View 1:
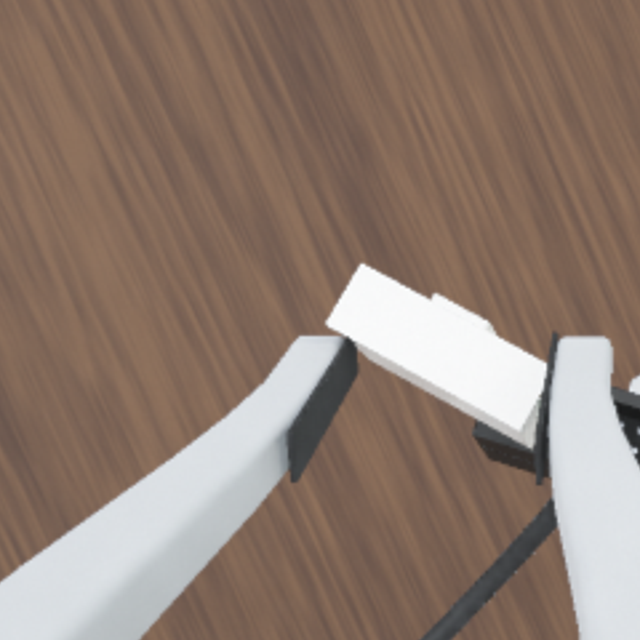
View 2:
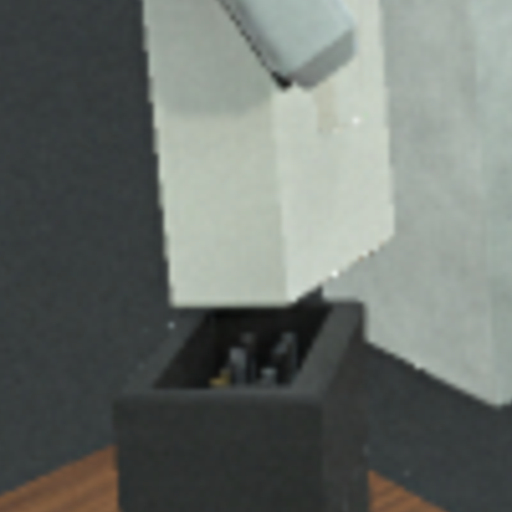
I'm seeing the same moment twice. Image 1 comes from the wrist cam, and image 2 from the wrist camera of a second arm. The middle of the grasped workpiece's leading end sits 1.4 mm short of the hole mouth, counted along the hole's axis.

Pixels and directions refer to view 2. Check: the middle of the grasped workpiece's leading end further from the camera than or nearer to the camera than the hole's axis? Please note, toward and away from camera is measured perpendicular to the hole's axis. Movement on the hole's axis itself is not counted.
further

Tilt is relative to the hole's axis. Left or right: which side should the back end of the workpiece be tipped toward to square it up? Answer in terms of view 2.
Right

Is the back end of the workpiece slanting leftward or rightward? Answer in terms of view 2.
It slants leftward.

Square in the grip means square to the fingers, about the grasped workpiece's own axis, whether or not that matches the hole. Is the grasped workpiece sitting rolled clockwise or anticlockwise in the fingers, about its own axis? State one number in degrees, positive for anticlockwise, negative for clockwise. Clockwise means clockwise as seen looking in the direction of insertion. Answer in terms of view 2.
-29

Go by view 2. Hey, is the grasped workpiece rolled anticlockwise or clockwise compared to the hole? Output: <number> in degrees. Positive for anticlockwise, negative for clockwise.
-11

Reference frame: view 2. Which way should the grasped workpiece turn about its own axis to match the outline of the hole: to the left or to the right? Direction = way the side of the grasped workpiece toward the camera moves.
right
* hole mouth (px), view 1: (588, 423)
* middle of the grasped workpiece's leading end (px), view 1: (465, 378)
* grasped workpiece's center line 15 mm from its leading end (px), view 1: (449, 358)
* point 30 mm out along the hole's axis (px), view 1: (579, 377)
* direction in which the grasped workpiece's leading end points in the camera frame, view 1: [0.05, 0.14, 0.99]
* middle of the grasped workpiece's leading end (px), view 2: (290, 272)
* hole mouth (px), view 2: (249, 343)
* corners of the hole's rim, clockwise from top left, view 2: (212, 305), (333, 304), (291, 387), (150, 388)
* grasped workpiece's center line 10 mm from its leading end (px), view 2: (279, 133)
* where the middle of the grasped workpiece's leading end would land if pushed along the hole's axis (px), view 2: (291, 291)
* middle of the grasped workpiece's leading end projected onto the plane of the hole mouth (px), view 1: (466, 381)

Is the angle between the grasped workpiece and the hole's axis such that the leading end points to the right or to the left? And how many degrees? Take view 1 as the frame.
1 deg right

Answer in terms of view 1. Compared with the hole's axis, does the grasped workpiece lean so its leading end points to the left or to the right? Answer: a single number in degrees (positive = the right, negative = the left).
1
